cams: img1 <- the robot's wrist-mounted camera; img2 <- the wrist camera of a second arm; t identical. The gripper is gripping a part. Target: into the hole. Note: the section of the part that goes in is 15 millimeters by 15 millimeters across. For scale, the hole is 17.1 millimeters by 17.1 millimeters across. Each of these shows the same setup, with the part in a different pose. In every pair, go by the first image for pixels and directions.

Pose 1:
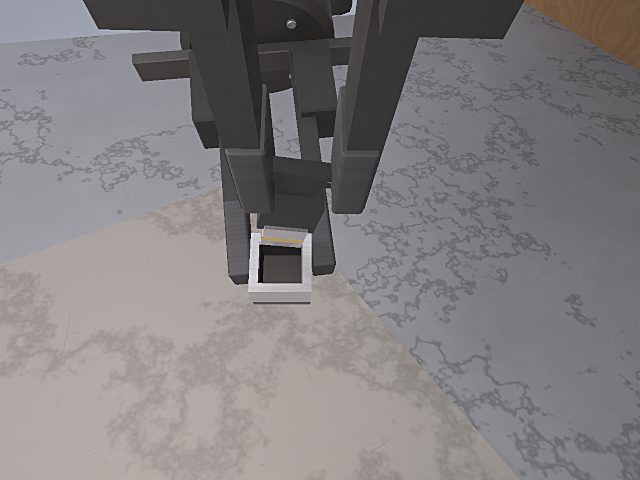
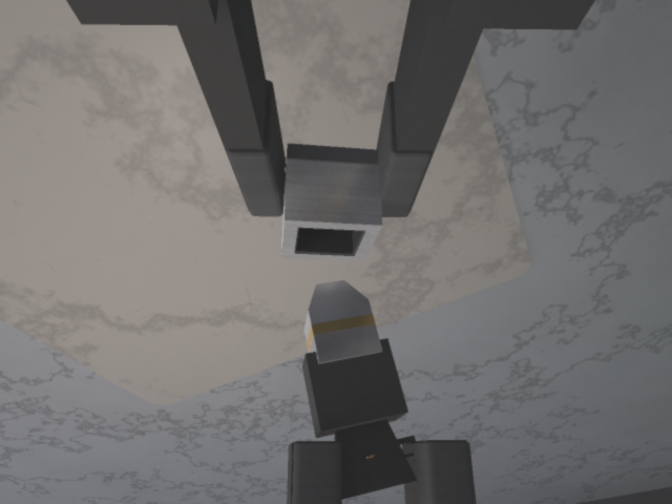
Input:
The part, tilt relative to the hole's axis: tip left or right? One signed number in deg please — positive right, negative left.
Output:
-12.2
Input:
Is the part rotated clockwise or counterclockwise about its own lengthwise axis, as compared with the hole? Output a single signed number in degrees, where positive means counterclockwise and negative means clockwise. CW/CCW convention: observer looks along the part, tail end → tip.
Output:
0.0
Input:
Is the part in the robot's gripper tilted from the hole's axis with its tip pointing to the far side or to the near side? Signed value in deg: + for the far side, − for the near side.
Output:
-3.3
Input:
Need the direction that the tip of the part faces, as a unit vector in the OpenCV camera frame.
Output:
[-0.24, 0.42, 0.88]
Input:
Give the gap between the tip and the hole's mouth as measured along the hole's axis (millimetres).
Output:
15 mm

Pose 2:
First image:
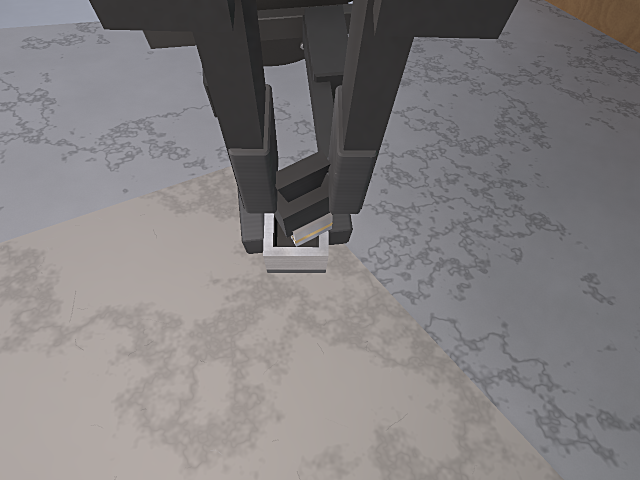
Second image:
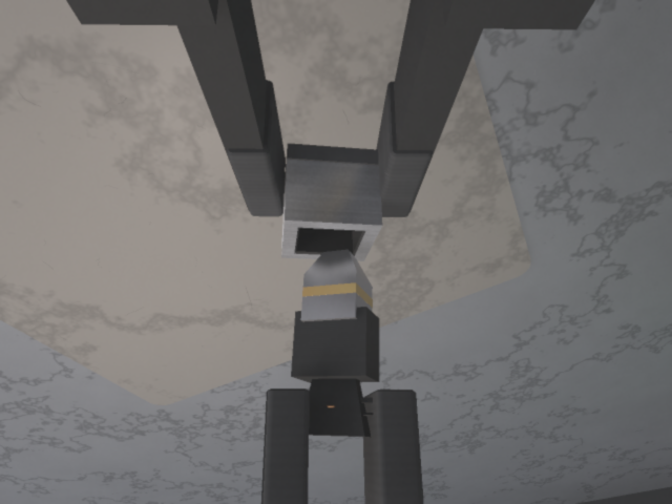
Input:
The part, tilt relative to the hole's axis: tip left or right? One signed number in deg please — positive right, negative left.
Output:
2.4
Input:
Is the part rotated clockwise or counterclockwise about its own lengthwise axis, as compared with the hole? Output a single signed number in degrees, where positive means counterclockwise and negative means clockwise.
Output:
28.2
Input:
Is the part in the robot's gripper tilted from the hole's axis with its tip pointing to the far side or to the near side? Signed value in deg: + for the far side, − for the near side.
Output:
0.7
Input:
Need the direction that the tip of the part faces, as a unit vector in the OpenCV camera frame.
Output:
[0.00, 0.34, 0.94]
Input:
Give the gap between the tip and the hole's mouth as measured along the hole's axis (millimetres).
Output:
3 mm

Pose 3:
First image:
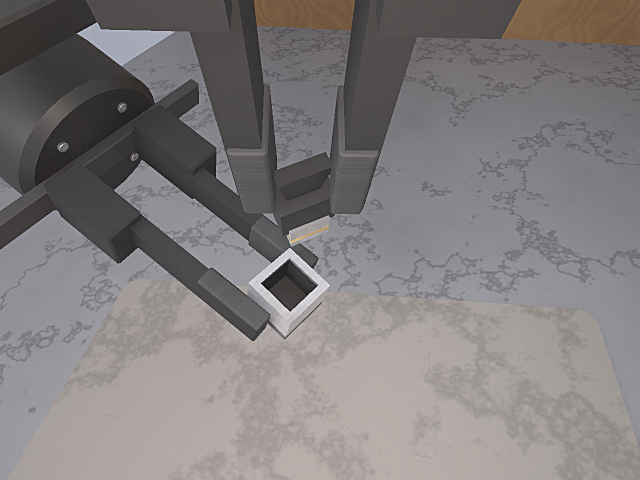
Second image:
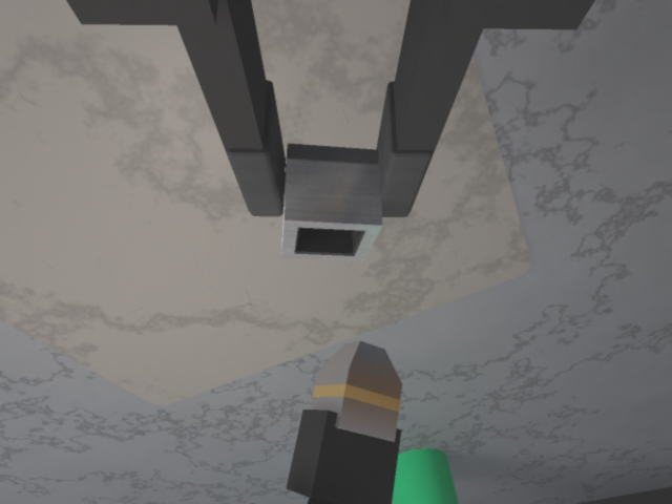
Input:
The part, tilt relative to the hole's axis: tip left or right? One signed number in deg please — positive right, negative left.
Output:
5.4
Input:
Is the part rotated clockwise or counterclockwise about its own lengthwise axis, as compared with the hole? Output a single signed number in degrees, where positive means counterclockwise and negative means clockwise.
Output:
-22.3
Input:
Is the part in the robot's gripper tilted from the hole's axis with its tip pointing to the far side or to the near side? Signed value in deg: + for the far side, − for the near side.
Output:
10.4
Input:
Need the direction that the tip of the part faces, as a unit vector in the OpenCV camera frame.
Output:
[-0.04, 0.34, 0.94]
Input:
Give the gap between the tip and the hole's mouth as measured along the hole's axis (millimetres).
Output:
31 mm

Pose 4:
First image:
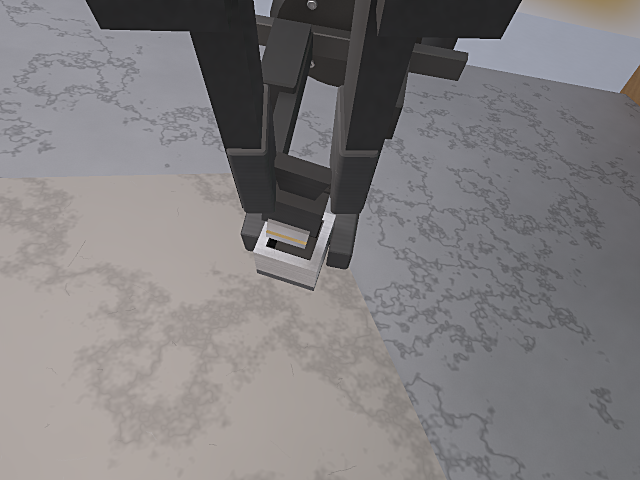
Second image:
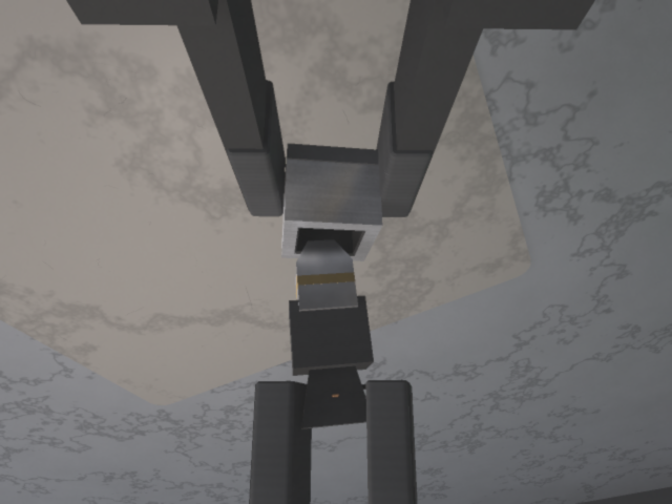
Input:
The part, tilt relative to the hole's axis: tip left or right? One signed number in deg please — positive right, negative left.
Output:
-5.1
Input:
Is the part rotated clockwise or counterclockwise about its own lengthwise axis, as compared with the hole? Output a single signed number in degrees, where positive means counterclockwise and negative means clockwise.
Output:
2.2
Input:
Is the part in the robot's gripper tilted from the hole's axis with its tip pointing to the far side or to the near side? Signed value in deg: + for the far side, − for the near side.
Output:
1.3
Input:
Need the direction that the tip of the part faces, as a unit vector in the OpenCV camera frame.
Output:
[-0.15, 0.39, 0.91]
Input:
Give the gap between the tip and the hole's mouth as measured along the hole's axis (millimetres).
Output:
0 mm

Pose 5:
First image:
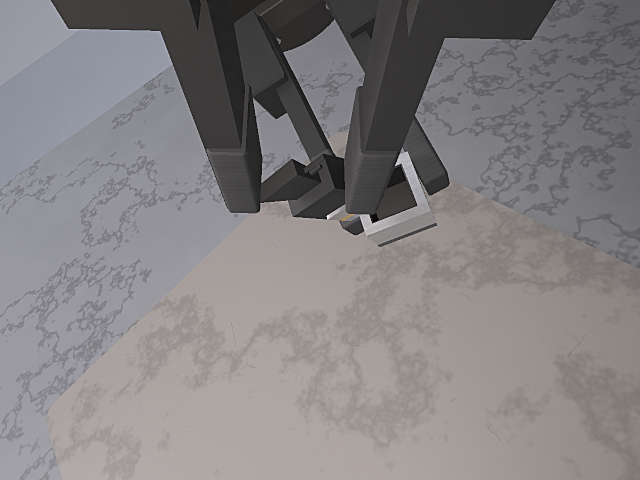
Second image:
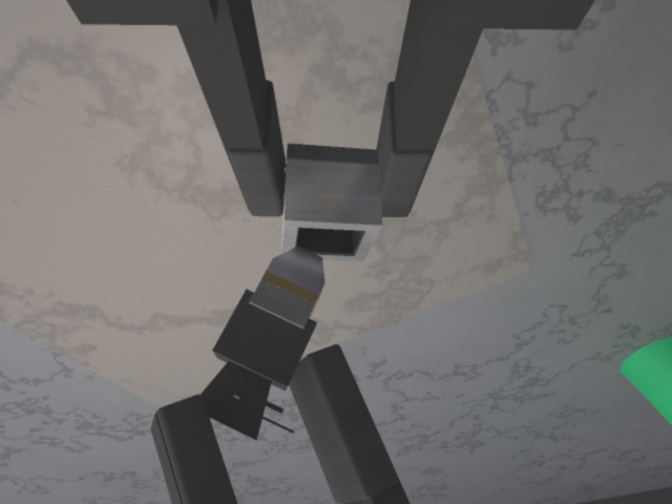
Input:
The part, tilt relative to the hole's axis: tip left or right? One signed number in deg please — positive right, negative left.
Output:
22.8
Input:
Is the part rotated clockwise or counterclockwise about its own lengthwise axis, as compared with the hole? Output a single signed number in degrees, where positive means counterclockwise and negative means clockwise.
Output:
0.0
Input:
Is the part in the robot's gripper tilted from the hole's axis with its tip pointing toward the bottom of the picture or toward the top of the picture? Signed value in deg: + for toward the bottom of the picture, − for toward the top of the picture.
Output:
-8.2
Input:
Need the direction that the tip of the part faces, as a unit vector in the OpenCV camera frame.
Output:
[0.68, 0.01, 0.74]
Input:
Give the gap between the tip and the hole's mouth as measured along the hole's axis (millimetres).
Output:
4 mm

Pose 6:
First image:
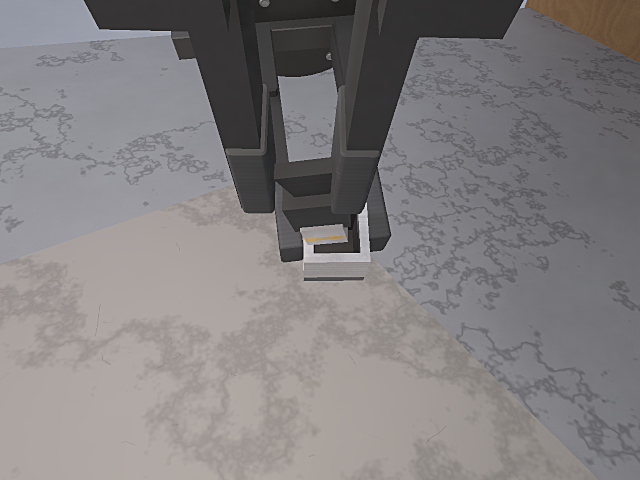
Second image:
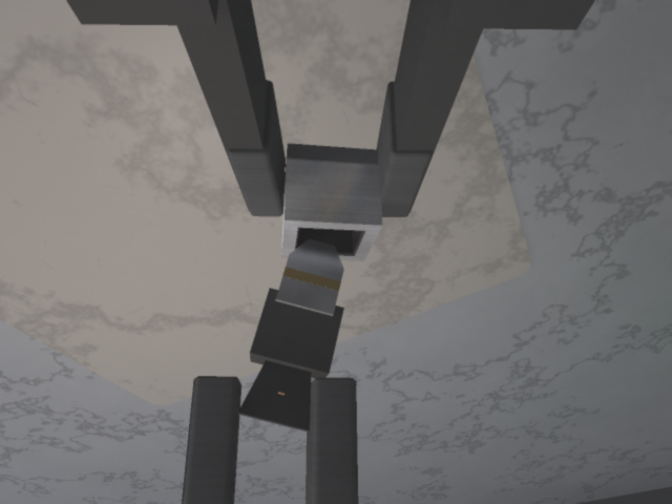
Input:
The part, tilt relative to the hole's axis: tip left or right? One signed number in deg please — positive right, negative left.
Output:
13.4
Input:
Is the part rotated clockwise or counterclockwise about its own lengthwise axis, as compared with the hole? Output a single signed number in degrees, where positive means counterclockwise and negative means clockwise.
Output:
-0.6
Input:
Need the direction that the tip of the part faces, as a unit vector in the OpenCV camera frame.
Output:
[0.20, 0.38, 0.90]
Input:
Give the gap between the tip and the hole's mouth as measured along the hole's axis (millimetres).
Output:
1 mm
